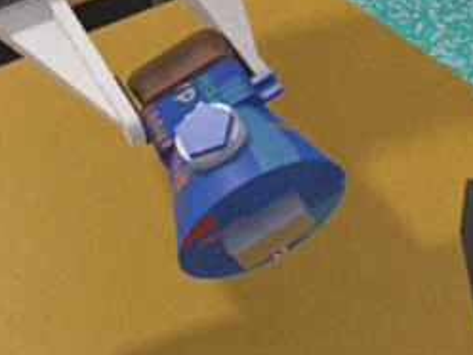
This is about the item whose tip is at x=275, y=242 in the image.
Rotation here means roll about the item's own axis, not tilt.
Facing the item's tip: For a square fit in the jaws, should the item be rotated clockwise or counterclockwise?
clockwise

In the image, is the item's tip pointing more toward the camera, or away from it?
toward
